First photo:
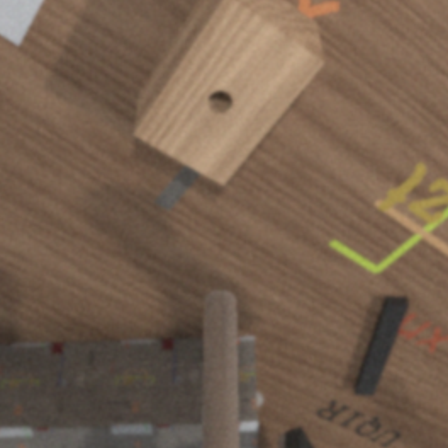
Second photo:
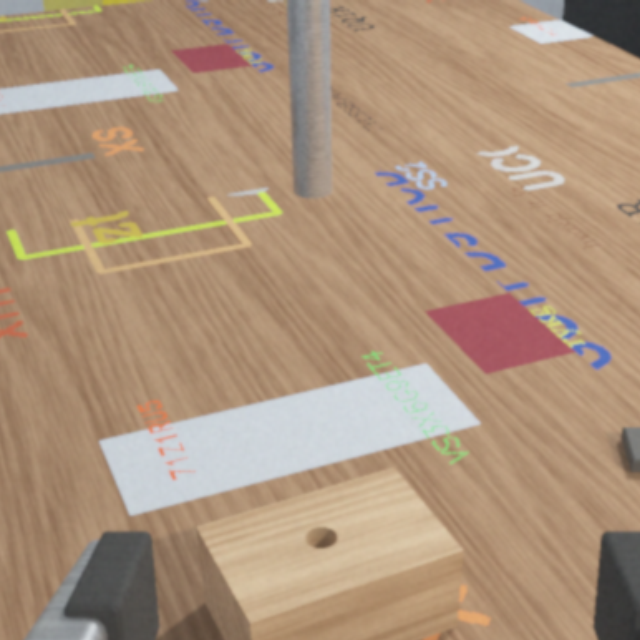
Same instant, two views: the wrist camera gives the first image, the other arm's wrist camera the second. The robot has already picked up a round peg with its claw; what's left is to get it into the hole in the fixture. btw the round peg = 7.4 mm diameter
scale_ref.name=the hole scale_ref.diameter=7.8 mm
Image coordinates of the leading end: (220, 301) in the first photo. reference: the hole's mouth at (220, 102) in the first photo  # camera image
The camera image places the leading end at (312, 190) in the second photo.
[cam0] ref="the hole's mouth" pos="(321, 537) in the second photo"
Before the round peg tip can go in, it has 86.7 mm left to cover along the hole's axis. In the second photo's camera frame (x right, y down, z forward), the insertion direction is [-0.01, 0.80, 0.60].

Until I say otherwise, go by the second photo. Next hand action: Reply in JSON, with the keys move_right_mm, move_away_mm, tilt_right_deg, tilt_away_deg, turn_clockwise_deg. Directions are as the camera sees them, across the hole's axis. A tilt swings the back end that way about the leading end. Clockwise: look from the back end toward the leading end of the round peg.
{"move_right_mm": 0.0, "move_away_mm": 0.0, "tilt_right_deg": 0, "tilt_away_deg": 0, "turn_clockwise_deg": 0}
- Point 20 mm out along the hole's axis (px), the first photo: (220, 138)
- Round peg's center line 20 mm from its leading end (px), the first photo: (220, 367)
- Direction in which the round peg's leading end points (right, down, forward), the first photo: [0.00, -0.77, 0.64]
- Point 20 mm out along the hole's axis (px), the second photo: (319, 470)
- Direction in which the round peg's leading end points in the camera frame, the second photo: [-0.01, 0.80, 0.60]
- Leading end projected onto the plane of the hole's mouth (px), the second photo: (321, 537)
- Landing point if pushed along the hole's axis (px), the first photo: (220, 102)
